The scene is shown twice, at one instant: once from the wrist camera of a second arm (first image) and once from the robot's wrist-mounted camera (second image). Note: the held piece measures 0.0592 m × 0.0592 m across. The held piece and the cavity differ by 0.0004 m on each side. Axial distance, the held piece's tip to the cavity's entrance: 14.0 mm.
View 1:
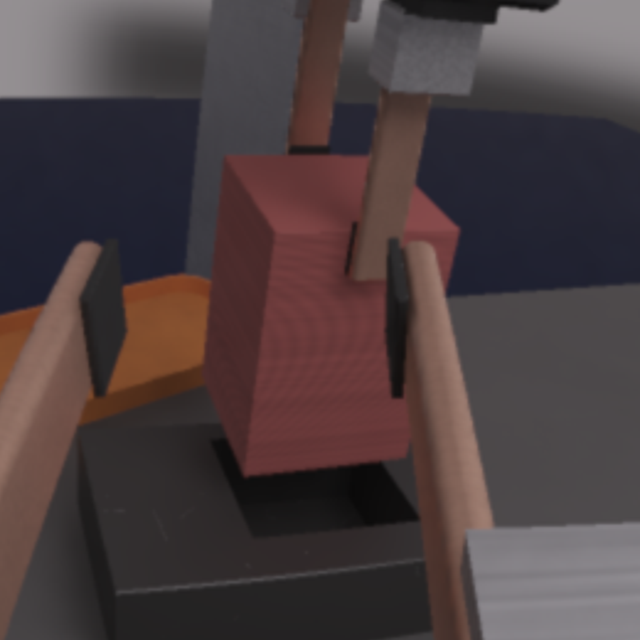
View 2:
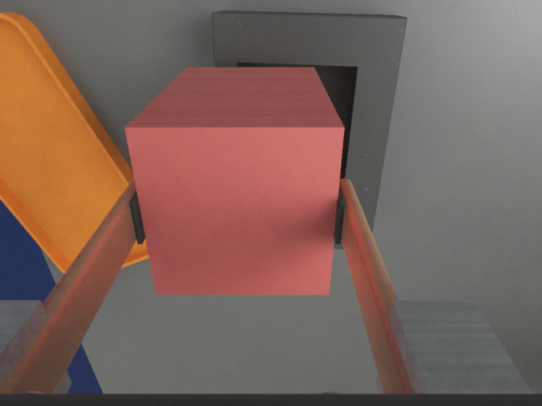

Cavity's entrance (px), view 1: (311, 479)
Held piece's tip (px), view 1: (300, 416)
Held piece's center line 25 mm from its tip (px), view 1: (309, 358)
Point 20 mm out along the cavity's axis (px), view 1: (318, 431)
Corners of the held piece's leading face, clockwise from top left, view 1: (201, 376), (346, 365), (405, 458), (243, 476)
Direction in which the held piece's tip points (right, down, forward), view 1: [-0.14, 0.86, 0.49]
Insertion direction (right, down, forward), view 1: [-0.13, 0.91, 0.39]
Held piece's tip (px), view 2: (252, 128)
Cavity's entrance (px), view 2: (293, 123)
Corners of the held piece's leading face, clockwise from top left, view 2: (186, 67), (314, 67), (308, 181), (198, 181)
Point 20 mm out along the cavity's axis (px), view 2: (291, 135)
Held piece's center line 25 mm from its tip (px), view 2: (249, 146)
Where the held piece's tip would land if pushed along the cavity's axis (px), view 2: (256, 121)
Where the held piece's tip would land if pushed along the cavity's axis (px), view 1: (295, 448)
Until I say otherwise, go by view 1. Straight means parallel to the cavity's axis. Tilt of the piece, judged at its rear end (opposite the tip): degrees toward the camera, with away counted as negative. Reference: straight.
6°
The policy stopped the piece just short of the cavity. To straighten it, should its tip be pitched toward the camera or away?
Its tip should be pitched toward the camera.
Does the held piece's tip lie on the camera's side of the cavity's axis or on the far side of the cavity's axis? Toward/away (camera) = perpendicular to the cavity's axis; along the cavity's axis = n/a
Far side
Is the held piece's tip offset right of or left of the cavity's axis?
Left
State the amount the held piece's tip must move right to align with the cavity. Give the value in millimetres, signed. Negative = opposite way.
+7.4
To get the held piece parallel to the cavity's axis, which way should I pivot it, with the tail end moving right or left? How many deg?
1° left
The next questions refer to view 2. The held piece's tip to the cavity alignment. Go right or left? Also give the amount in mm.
19.4 mm right
